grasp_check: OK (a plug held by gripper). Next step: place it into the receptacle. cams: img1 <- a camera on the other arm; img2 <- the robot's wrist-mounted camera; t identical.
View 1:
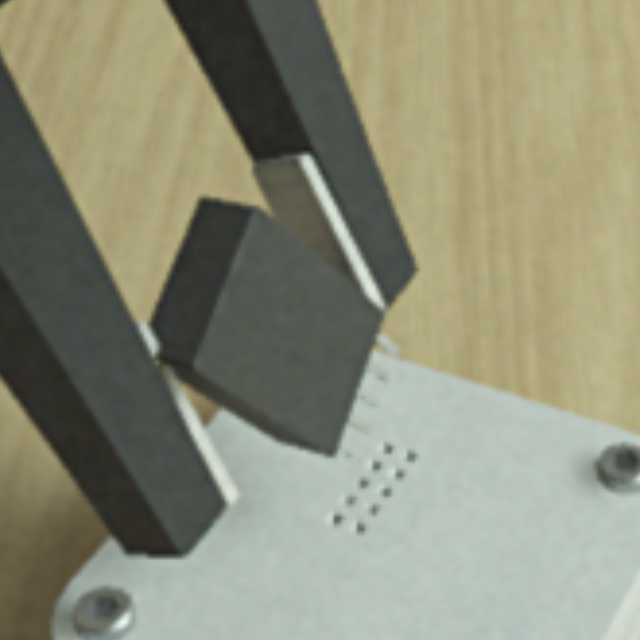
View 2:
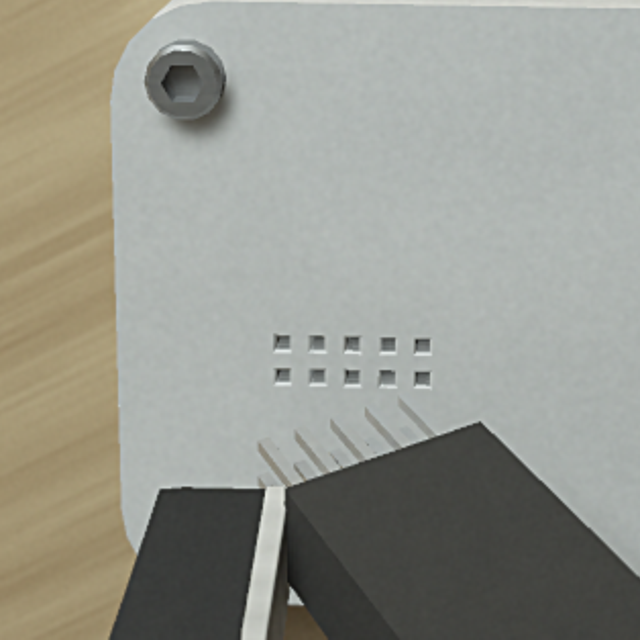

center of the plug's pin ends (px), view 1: x=364, y=400
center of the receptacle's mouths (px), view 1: x=373, y=486
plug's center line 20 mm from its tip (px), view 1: x=261, y=326
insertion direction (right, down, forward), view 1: [0.07, 0.87, 0.49]
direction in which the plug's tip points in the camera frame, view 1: [0.43, 0.48, 0.77]
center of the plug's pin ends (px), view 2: x=334, y=437
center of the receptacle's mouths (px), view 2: x=352, y=361
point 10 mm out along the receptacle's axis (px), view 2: x=336, y=431
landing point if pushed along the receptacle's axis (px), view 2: x=352, y=361
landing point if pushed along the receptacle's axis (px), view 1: x=373, y=486
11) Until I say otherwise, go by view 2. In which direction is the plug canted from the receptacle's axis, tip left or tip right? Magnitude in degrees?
35° left
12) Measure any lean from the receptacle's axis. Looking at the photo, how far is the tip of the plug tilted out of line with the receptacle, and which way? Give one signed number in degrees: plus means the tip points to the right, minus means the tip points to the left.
-35°
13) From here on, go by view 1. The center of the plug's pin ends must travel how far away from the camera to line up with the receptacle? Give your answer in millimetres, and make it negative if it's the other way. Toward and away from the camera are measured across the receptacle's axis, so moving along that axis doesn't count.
0.0
